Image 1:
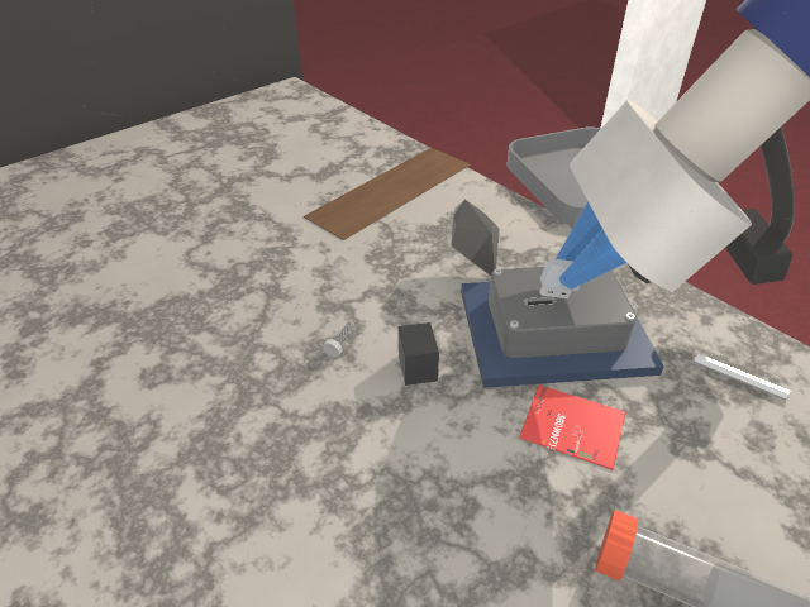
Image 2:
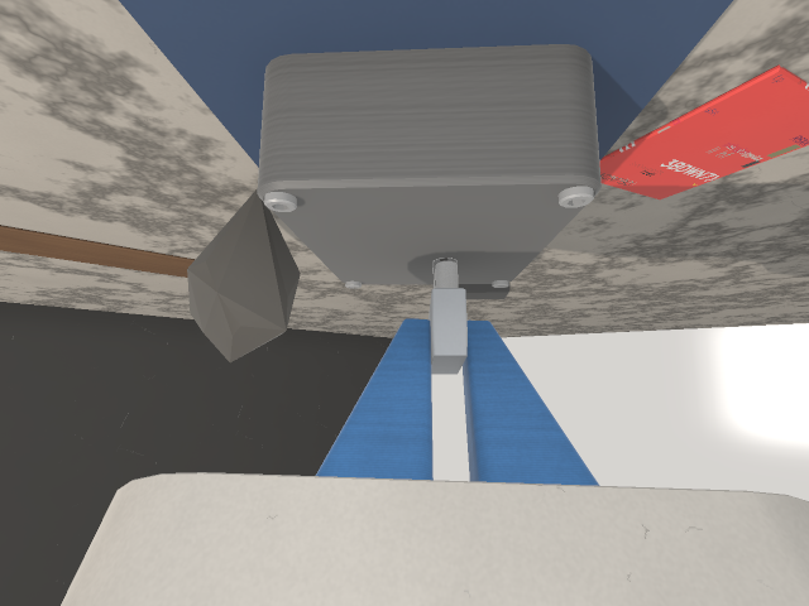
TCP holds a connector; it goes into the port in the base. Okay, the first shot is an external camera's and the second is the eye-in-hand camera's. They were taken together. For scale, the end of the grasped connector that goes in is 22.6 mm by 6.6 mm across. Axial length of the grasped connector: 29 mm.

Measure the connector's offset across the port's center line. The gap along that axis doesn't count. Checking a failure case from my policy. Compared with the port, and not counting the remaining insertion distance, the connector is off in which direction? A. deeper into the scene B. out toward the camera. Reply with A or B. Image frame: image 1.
A
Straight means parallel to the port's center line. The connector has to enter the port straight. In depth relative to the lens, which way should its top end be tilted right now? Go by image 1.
Toward the lens
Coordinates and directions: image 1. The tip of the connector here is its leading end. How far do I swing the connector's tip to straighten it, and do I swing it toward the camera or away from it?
4°, away from the camera
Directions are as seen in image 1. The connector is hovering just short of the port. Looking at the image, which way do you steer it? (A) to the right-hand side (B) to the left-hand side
B
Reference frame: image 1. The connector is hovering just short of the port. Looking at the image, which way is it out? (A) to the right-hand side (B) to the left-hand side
A
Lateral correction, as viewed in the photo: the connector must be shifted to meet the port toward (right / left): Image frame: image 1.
Left
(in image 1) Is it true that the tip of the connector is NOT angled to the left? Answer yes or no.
no
